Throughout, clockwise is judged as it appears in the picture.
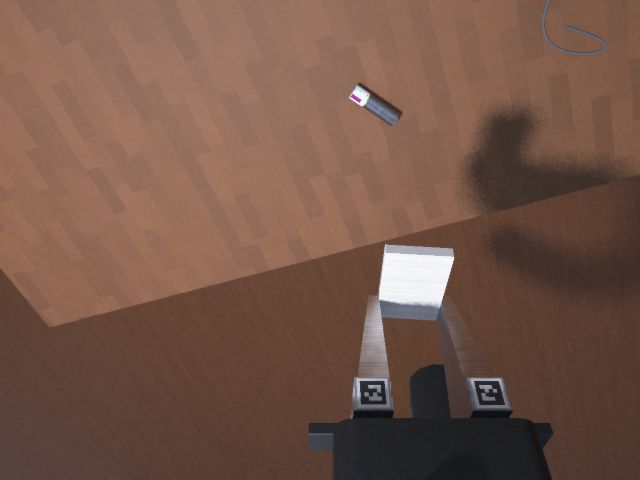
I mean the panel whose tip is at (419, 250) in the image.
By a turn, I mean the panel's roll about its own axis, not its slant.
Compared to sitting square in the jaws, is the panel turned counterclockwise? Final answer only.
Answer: No
